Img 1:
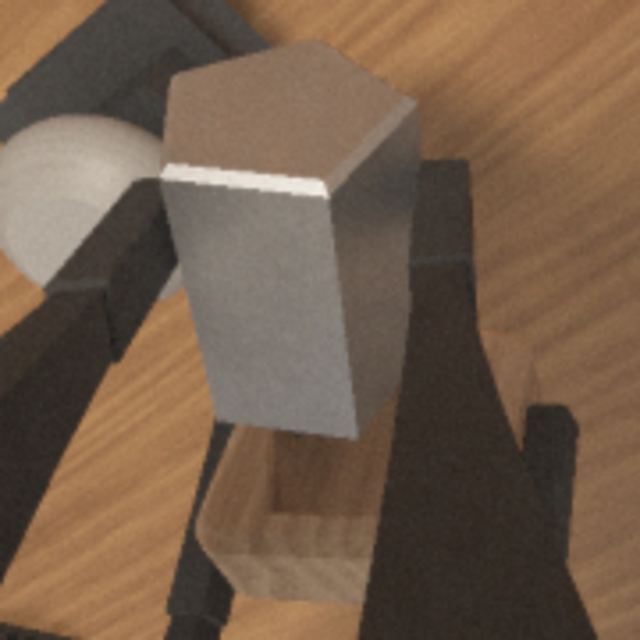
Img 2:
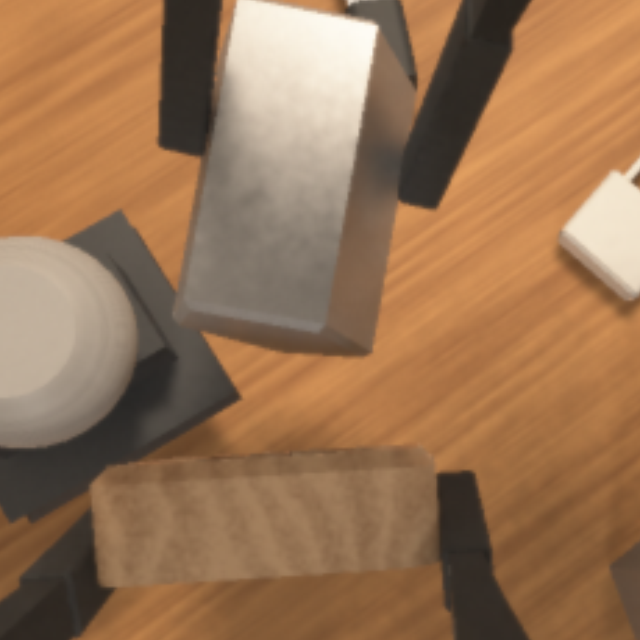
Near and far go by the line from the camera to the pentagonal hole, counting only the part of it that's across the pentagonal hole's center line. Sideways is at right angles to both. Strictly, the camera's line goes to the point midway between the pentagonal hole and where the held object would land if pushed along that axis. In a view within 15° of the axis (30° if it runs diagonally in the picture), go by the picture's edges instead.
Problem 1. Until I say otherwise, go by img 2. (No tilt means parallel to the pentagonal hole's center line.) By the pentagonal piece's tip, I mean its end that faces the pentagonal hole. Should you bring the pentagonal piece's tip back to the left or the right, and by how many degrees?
The right, 14°

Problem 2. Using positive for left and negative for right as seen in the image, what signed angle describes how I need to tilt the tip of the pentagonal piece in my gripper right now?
-14°

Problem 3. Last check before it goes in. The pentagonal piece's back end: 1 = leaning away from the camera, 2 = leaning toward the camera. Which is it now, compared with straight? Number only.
1

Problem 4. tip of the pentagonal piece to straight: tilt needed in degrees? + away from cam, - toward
+3°
